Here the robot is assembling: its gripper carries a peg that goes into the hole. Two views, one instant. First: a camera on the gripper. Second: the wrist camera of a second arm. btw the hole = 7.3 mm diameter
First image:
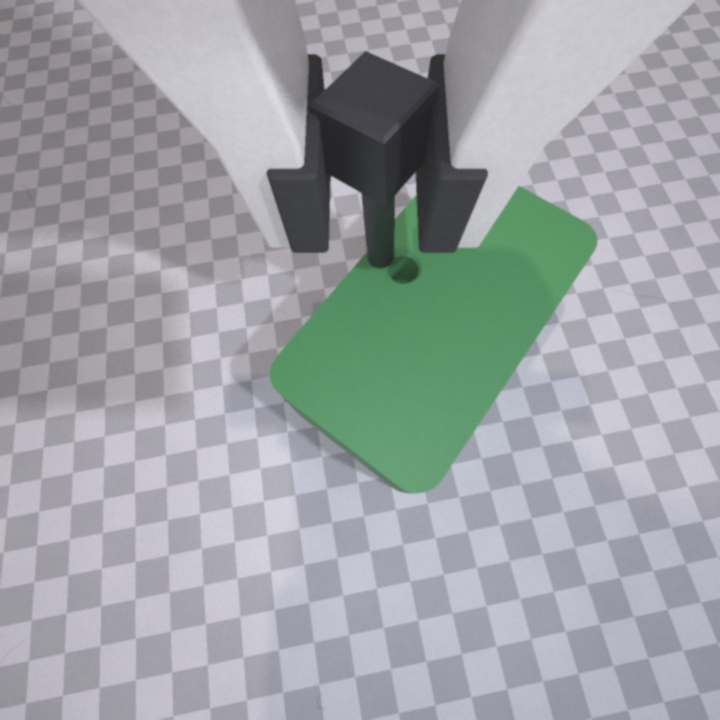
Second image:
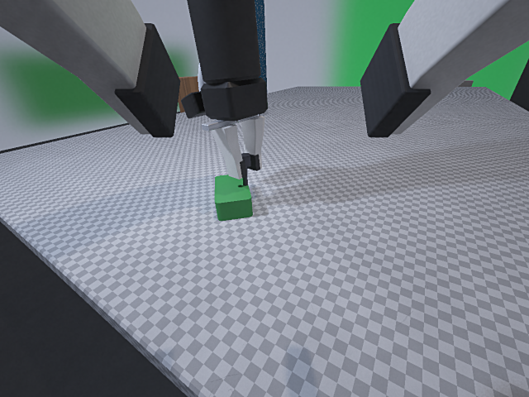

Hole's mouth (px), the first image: (403,267)
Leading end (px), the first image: (380,256)
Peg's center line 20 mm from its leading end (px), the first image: (378,195)
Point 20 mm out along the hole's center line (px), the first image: (411,210)
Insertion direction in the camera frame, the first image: [0.02, 0.32, 0.95]
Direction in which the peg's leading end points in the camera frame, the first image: [0.07, 0.34, 0.94]
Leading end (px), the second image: (245,184)
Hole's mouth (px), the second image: (241,185)
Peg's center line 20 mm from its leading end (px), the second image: (244,170)
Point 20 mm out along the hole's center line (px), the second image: (239,171)
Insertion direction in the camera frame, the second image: [0.04, 0.86, 0.50]
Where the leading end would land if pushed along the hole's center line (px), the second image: (245,185)
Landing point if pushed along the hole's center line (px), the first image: (380,257)
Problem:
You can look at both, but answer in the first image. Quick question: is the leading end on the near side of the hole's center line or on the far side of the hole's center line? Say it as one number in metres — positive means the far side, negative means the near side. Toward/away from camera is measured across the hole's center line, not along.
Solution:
0.0023
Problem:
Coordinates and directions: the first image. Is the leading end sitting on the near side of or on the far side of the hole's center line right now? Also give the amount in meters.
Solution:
0.0023 m to the far side
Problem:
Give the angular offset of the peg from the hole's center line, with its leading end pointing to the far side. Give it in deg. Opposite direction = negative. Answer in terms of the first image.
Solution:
-1
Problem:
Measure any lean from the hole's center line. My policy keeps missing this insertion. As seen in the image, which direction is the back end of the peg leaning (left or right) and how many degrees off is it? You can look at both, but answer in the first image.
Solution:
Left, 3 degrees
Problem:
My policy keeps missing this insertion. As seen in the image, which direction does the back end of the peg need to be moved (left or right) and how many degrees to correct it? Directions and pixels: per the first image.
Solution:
Right, 3 degrees
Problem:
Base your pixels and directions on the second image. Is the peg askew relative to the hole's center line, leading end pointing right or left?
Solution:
Left
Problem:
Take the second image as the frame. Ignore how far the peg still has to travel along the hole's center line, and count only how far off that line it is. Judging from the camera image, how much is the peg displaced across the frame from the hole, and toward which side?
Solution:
5.8 mm toward the right
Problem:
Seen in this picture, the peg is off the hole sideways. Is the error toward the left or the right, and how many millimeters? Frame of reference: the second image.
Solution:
Toward the right, 5.8 mm
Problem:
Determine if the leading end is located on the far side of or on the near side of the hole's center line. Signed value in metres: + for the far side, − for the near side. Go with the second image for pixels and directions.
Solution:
0.0012
